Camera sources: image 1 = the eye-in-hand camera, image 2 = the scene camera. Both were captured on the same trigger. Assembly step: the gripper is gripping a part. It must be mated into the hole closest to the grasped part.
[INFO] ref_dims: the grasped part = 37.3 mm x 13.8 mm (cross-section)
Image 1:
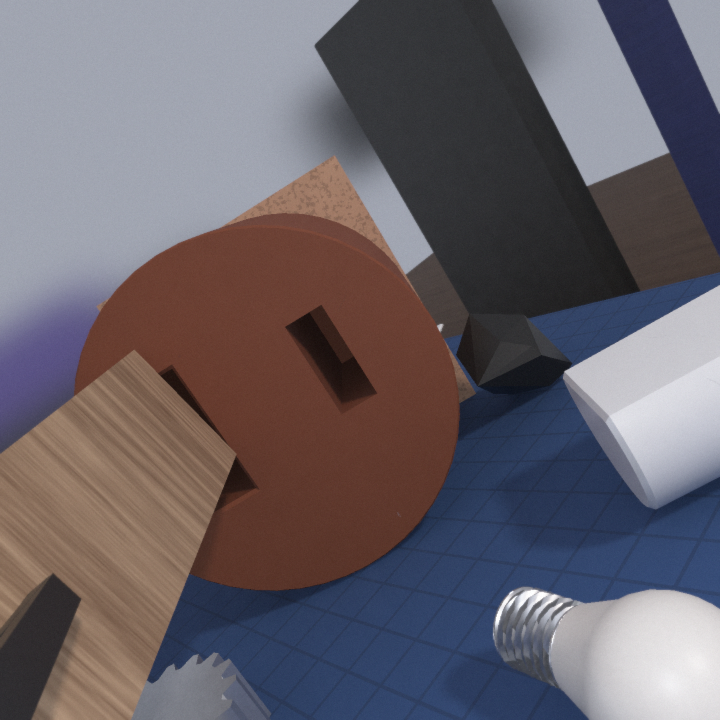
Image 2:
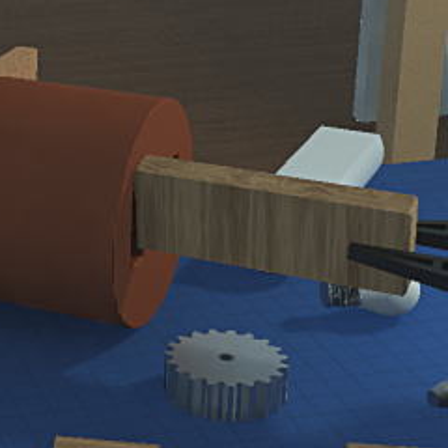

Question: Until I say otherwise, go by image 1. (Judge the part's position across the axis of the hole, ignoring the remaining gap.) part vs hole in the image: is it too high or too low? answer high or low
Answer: high
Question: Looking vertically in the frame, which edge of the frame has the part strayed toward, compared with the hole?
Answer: The top edge
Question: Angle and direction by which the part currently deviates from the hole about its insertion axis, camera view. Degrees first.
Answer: 9° counterclockwise
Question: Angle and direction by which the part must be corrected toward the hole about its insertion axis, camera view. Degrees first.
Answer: 9° clockwise
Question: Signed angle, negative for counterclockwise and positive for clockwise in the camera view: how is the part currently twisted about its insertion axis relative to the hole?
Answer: -9°
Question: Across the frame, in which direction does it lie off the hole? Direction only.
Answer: left
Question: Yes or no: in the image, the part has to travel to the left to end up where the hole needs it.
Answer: No
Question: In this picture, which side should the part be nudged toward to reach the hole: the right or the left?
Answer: It should be nudged toward the right.
